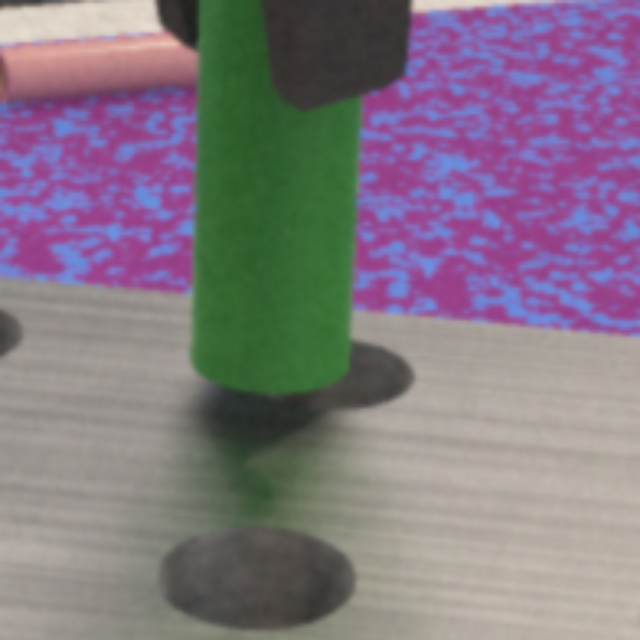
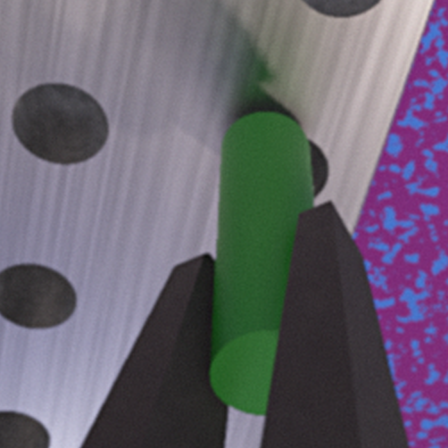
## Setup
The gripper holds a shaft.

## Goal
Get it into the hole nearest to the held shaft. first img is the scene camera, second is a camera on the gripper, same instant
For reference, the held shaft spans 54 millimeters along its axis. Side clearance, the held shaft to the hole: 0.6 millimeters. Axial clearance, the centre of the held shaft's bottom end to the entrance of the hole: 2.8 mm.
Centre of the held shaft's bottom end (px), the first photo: (269, 360)
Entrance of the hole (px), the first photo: (330, 372)
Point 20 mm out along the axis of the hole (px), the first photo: (337, 183)
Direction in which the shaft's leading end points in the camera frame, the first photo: [-0.05, 0.95, 0.31]
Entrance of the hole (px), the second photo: (283, 171)
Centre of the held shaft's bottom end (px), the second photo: (265, 150)
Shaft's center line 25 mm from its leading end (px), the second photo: (267, 237)
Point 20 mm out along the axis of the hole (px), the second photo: (282, 238)
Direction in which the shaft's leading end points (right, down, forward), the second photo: [-0.08, -0.53, 0.84]
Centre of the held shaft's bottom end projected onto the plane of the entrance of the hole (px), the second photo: (265, 141)
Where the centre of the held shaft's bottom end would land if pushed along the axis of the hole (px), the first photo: (269, 387)

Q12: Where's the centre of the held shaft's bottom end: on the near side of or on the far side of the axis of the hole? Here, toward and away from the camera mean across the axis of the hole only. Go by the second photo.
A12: Near side

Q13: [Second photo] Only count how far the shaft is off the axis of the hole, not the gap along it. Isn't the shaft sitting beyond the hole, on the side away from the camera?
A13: No

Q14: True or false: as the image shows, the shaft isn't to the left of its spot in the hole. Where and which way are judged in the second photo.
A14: False

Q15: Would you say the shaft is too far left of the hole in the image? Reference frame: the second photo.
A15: Yes

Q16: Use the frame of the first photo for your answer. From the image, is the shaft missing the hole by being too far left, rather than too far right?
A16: Yes

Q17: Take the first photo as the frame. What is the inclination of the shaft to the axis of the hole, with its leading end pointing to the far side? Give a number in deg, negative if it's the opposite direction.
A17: -2

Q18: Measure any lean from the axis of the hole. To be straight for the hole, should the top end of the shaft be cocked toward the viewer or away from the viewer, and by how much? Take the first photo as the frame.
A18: Toward the viewer, 2°
